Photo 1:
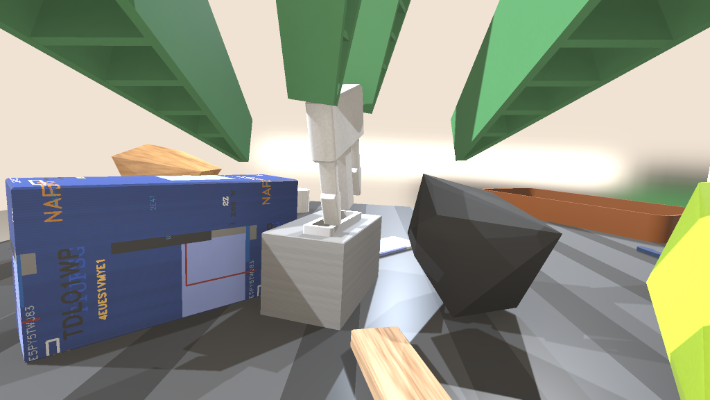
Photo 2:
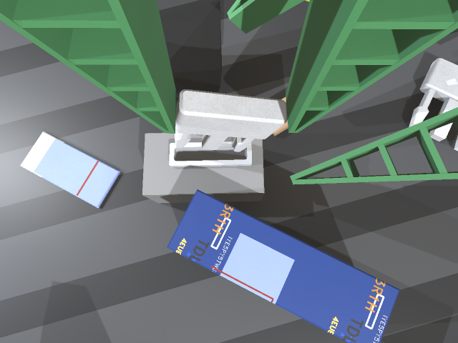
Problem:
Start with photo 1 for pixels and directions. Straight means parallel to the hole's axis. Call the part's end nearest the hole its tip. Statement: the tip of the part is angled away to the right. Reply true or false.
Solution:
true

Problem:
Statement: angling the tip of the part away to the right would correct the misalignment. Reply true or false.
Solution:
false

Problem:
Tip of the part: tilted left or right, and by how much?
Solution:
Right by 6.1°

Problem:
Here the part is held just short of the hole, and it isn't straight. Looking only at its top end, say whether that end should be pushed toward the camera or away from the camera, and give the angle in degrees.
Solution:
Away from the camera, 16.6°

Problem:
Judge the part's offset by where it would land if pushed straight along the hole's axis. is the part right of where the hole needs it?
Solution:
yes

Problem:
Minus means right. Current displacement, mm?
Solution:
-3 mm

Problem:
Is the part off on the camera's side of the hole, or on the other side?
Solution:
the camera's side

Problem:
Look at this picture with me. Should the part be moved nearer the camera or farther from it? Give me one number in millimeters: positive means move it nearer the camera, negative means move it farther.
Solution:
-1 mm

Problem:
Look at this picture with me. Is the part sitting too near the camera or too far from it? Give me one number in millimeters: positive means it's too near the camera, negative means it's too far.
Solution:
+1 mm
